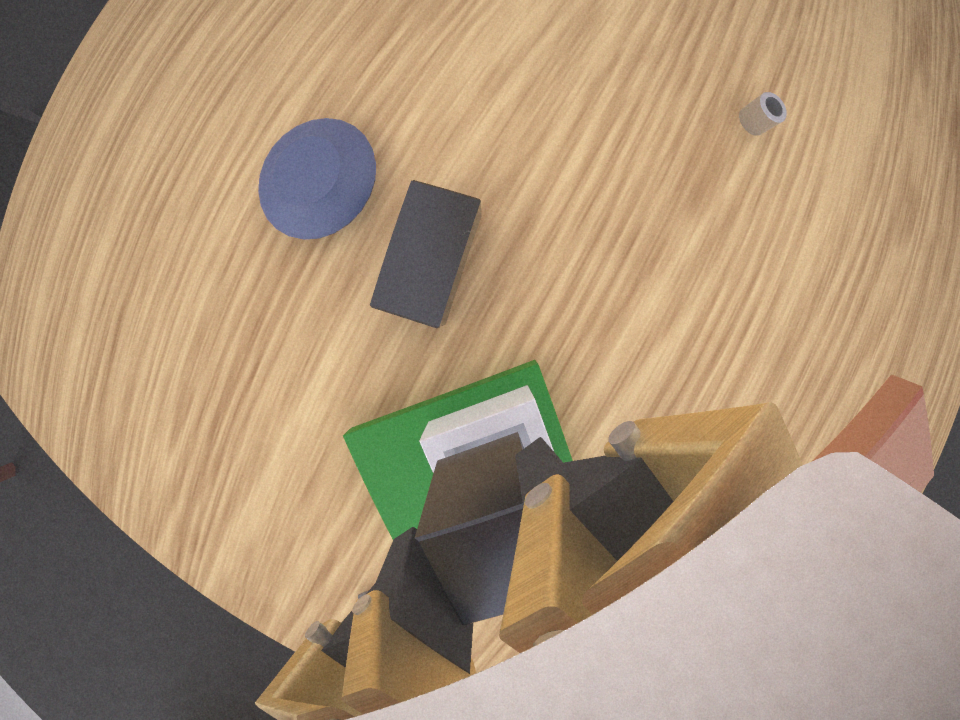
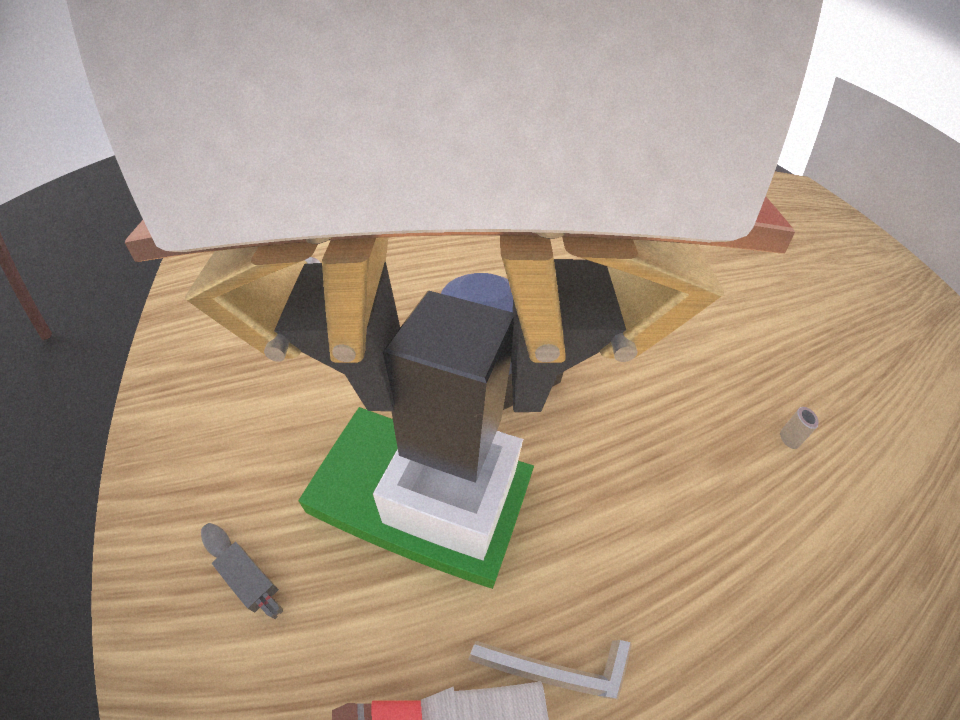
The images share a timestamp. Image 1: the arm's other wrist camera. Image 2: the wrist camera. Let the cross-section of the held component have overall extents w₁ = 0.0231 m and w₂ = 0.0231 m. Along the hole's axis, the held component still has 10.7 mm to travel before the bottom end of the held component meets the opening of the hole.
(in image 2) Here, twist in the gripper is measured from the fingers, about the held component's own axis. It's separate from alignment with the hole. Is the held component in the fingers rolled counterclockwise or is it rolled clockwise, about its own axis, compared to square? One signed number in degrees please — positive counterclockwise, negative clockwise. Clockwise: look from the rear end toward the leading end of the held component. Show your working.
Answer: Across its leading end, its midline runs from (417, 427) to (487, 450)
Square in the fingers, that would run from (414, 436) to (488, 440)
So it's rolled about 18° clockwise
Answer: -18
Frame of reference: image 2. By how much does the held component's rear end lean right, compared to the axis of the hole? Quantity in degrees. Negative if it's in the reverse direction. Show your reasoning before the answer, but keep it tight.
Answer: Leading end at (451, 438)
30 mm back along its center line: (452, 368)
If it were straight, that would be at (453, 368)
The difference has a component of 0.2 px left
At about 4.18 px/mm, that's 0.2 / 4.18 = 0.0 mm
Its rear end leans asin(0.0 / 30) = 0° that way
Answer: 0
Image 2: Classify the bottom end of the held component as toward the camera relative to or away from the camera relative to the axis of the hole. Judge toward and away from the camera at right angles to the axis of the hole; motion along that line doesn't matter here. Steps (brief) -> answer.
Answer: Image 2: leading end at (451, 438), hole at (451, 465)
Image 1: leading end at (492, 482), hole at (498, 474)
Let g be the gap along the axis, d the offset away from image 2's camera, and s the offset to the right in image 2
s ≈ 0.0 mm
In image 2 it looks 7.9 mm out along the axis: 0.51 g + 0.86 d = 7.9
In image 1 it looks 2.0 mm out along the axis: 0.38 g - 0.74 d - 0.56 s = 2.0
Solving: g = 10.7 mm, d = 2.8 mm
Answer: Away
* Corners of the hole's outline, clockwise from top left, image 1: (443, 451), (523, 422), (550, 495), (474, 522)
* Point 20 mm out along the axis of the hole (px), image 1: (500, 503)
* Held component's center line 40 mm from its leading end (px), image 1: (496, 563)
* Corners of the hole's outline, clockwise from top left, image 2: (429, 422), (502, 446), (476, 513), (396, 485)
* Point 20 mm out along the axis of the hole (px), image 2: (452, 428)
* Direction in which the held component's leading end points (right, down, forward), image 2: [-0.07, 0.71, 0.70]
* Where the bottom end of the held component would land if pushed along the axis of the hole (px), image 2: (451, 458)
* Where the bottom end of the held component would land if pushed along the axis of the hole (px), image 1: (491, 468)
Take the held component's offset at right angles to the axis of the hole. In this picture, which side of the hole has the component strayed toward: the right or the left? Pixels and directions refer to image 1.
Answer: It has strayed toward the left.
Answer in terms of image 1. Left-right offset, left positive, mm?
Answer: 1.8 mm
